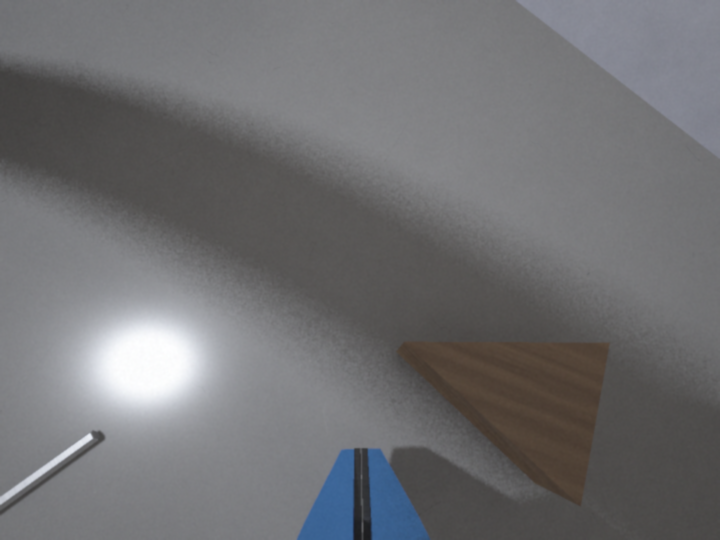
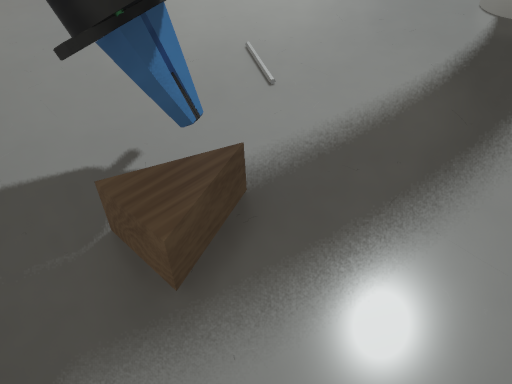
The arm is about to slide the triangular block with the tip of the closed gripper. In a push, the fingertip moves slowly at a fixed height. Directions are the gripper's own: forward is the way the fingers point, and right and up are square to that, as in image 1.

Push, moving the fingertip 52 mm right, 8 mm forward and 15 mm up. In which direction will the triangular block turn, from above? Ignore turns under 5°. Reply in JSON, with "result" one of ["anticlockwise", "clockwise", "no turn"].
{"result": "no turn"}

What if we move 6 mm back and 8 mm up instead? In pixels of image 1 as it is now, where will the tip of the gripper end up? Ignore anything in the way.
(360, 450)

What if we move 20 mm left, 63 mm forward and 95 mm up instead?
(314, 193)
